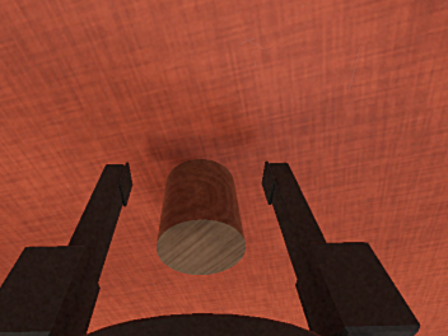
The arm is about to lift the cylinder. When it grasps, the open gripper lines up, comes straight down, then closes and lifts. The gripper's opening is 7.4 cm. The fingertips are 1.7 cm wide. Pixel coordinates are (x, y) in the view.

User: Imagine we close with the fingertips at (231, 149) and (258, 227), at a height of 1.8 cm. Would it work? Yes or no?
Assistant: No
